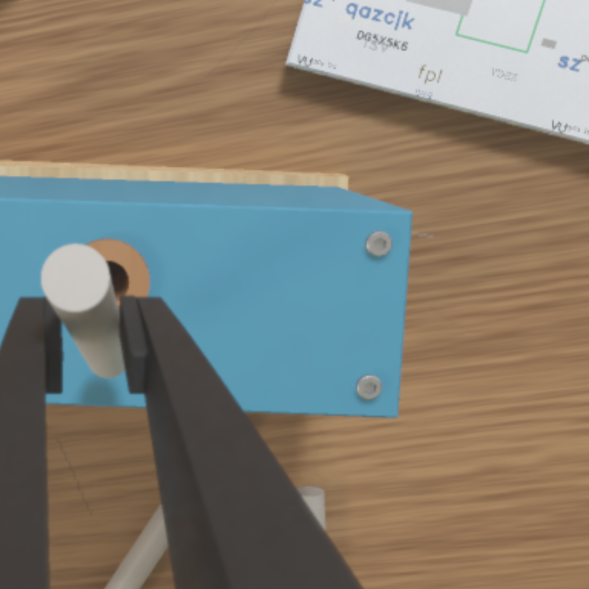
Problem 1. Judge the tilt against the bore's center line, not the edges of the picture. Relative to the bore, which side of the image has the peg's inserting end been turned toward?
Right

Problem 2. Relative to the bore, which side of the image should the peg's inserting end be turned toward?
Left

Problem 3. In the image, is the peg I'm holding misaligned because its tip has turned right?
Yes

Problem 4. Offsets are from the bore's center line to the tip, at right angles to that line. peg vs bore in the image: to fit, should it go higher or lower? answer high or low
high

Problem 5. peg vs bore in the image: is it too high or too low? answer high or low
low

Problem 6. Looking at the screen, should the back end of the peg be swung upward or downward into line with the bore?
downward
